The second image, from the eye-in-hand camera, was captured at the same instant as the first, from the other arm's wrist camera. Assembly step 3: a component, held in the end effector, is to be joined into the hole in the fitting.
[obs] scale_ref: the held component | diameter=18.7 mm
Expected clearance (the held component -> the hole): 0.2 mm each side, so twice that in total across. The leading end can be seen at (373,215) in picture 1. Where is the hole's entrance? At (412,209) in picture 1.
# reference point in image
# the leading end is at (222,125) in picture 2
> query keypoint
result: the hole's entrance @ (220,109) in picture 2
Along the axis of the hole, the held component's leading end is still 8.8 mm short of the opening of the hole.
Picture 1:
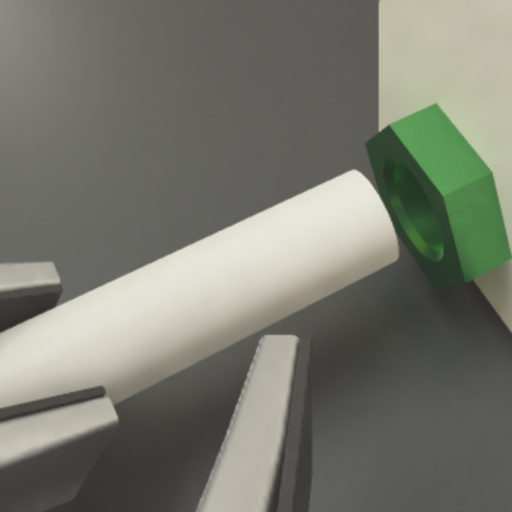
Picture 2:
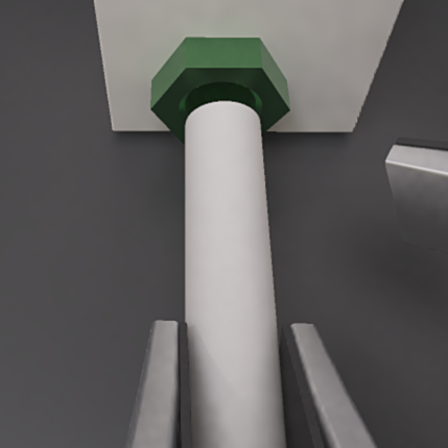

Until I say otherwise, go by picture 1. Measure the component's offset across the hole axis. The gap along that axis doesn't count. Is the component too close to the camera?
Yes.
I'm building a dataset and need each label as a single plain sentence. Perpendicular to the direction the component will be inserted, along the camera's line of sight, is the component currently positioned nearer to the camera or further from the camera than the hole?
It is positioned nearer to the camera.
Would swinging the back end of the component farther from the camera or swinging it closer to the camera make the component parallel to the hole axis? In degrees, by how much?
0°
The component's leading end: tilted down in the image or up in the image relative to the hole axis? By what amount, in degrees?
0°
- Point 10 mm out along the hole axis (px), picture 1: (367,231)
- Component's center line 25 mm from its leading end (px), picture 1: (250,275)
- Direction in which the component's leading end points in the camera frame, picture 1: [0.86, -0.39, 0.33]
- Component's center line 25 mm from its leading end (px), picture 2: (226,211)
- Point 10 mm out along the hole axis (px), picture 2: (221,140)
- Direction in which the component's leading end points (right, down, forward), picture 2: [0.01, -0.84, 0.55]
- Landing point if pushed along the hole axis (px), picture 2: (221,98)
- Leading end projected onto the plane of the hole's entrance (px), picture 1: (413,196)
